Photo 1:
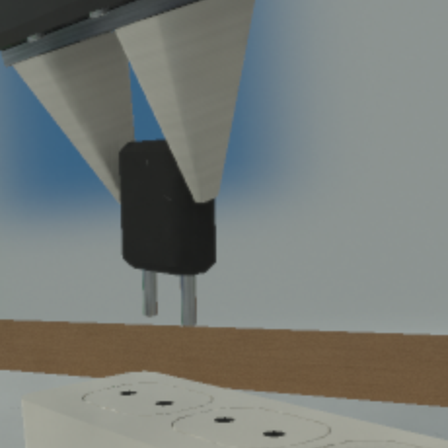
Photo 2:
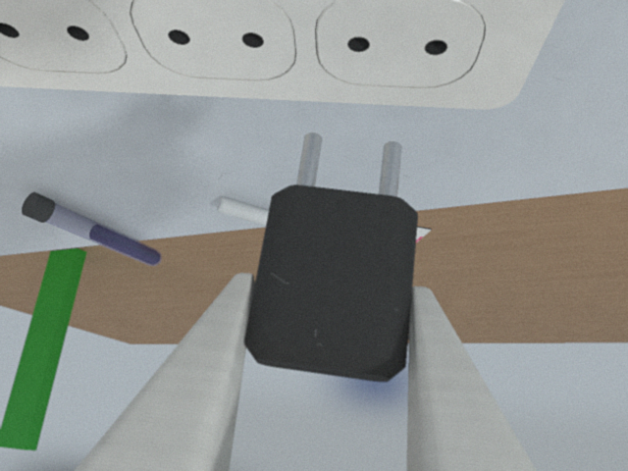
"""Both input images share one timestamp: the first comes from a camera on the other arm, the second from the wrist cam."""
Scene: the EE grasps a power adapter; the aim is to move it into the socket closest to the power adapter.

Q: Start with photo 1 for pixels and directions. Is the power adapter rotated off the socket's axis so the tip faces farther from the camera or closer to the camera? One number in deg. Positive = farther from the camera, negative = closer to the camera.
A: 2
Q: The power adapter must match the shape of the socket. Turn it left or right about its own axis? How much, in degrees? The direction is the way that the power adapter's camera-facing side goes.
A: 1° right
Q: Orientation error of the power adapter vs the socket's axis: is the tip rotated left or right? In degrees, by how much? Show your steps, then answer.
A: Tip at [169, 320]
50 mm back along its center line: [164, 154]
If it were straight, that would be at [158, 155]
The difference has a component of 6.2 px right
At about 3.48 px/mm, that's 6.2 / 3.48 = 1.8 mm
Its rear end leans asin(1.8 / 50) = 2° that way, so its tip points left
Answer: 2° left
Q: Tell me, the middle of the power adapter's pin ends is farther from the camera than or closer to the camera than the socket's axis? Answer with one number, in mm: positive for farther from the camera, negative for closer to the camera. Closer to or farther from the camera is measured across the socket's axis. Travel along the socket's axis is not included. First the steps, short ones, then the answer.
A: Photo 1: tip at [169, 320], socket at [145, 398]
Photo 2: tip at [353, 140], socket at [397, 46]
Let g be the gap along the axis, d the offset away from photo 1's camera, and s the offset to the right in photo 1
s ≈ 8.7 mm
In photo 1 it looks 23.2 mm out along the axis: 0.97 g + 0.24 d = 23.2
In photo 2 it looks -9.5 mm across the axis (right is positive): 0.76 d - 0.65 s = -9.5
Solving: g = 25.2 mm, d = -5.1 mm
Answer: -5.1
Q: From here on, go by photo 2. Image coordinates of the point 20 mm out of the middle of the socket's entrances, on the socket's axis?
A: [394, 114]
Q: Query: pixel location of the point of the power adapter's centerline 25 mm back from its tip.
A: [340, 237]
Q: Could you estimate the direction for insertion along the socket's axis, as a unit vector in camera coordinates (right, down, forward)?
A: [0.09, -0.93, 0.37]
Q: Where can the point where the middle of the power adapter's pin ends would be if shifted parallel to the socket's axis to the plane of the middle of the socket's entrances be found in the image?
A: [359, 55]
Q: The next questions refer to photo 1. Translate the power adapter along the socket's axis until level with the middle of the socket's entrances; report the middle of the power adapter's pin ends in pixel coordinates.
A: [174, 400]
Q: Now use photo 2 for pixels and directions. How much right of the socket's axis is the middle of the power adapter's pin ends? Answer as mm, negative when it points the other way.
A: -9.4
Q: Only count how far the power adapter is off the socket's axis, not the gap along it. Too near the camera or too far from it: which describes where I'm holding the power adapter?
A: Too far from it.
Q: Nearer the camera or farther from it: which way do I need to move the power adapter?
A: Nearer the camera.
